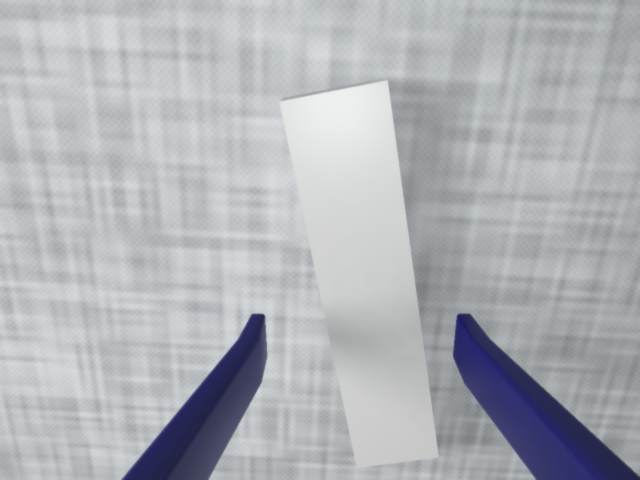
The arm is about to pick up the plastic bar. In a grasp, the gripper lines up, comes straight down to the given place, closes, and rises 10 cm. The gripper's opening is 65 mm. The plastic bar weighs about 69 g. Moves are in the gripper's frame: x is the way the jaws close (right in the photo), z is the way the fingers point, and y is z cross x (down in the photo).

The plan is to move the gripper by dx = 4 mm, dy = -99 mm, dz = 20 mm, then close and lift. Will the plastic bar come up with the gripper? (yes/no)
no
